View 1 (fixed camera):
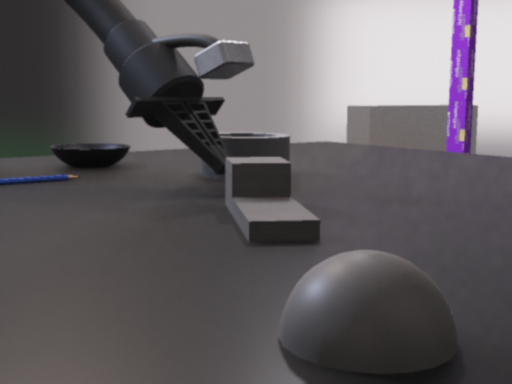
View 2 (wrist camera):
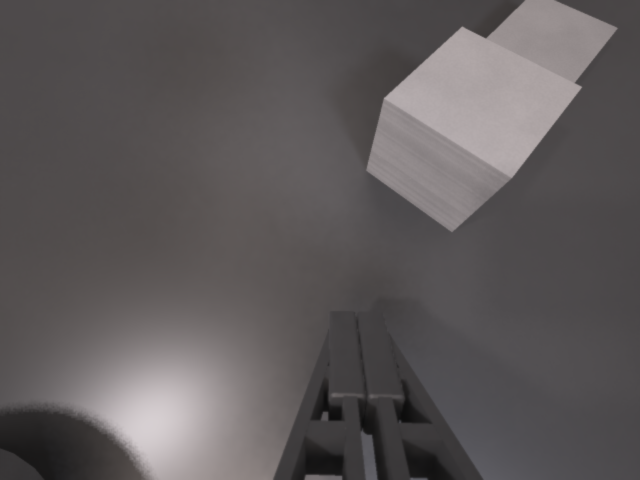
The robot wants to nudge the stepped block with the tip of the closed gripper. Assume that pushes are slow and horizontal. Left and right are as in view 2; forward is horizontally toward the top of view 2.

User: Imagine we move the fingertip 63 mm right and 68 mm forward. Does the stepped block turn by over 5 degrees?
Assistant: Yes.
